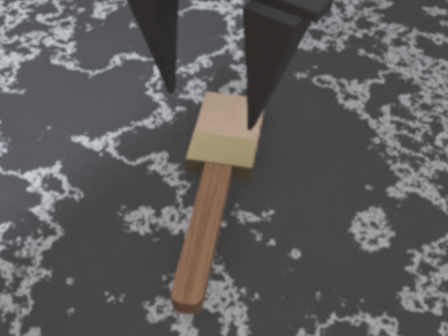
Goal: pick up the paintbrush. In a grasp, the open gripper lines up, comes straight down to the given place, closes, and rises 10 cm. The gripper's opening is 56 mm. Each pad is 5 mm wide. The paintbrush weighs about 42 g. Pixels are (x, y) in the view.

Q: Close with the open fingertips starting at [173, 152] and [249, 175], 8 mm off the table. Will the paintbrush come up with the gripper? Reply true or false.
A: true
